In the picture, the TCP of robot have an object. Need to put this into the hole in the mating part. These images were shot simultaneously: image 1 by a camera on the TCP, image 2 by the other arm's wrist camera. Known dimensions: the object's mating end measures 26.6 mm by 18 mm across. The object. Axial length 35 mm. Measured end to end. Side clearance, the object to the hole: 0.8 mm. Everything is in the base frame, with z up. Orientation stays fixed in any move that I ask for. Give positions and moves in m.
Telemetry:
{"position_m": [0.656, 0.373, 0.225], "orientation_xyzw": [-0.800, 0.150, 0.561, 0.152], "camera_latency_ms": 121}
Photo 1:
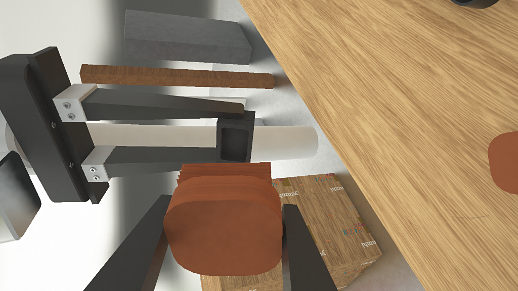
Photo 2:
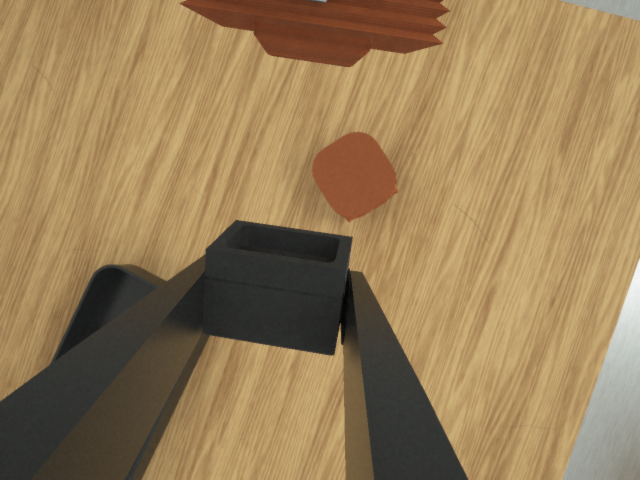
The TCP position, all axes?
[0.656, 0.373, 0.225]
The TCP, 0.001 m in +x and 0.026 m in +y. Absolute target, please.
[0.657, 0.399, 0.225]
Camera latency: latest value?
121 ms
